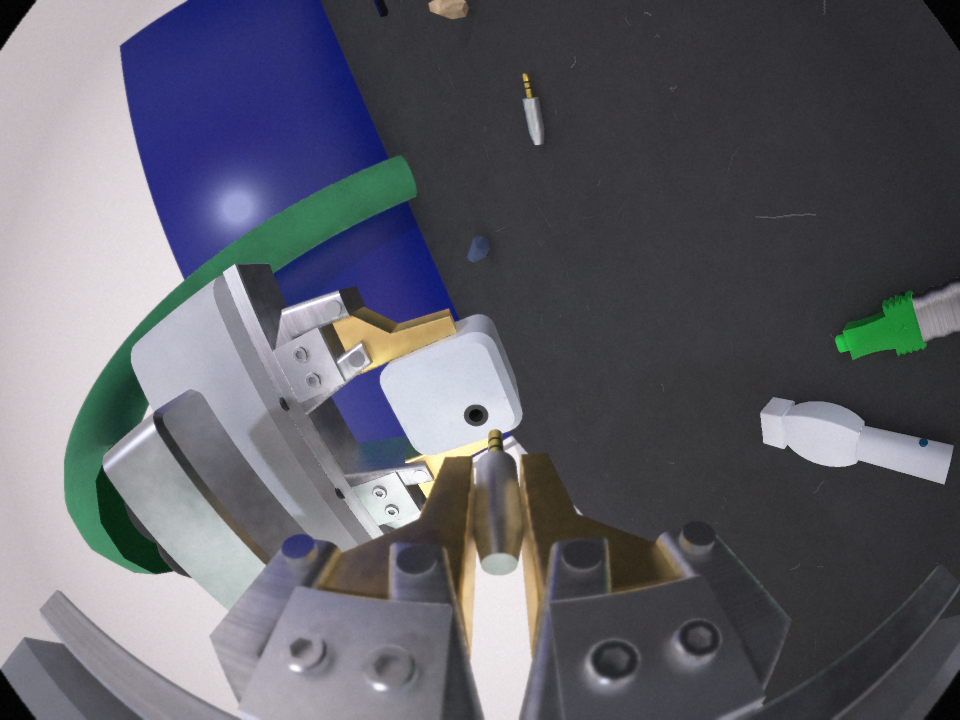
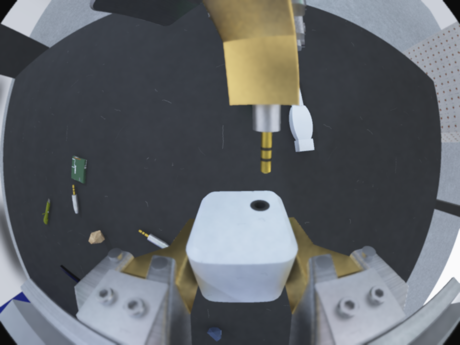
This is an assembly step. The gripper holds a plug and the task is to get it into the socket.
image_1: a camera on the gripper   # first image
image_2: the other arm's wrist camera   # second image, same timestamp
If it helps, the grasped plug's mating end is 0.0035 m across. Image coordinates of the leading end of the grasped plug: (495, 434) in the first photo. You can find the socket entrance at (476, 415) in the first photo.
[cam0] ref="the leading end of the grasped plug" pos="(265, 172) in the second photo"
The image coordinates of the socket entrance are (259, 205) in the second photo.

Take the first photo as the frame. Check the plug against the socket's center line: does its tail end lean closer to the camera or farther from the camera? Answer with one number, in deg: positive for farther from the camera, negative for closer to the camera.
0
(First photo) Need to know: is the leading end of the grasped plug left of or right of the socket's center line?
Right
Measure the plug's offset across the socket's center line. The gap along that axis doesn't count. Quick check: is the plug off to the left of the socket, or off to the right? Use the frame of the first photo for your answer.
It's off to the right.
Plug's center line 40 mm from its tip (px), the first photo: (499, 563)
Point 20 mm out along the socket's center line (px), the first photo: (473, 456)
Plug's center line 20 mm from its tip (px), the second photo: (266, 109)
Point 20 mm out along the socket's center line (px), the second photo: (262, 146)
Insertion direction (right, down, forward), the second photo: [0.04, 0.91, 0.41]
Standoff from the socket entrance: 10 mm
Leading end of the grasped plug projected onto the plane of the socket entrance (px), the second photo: (264, 197)
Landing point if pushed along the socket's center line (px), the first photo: (494, 415)
